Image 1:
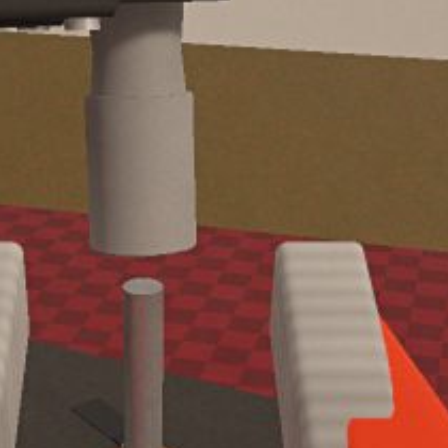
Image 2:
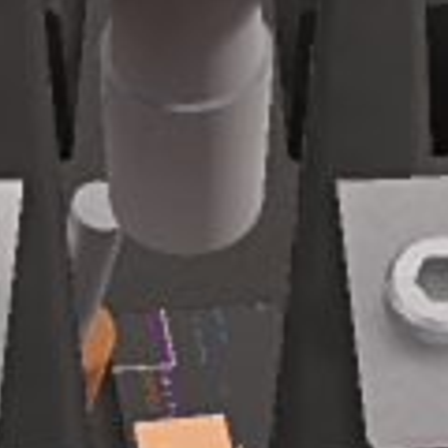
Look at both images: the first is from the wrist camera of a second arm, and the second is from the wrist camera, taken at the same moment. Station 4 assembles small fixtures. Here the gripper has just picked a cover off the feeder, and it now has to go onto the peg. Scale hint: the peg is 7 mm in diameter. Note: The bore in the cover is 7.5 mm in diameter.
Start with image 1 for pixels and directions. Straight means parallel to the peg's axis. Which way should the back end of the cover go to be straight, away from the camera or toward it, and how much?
Toward the camera, 11.5 degrees.
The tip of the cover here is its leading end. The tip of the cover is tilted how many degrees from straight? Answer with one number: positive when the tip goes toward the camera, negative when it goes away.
+11.5°
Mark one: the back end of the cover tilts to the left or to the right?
left
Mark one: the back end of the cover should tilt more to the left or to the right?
right
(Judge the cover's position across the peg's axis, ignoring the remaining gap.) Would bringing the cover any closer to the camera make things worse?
Yes
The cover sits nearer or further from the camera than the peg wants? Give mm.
Nearer, 9 mm.
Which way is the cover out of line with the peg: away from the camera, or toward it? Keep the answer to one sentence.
It is out of line toward the camera.
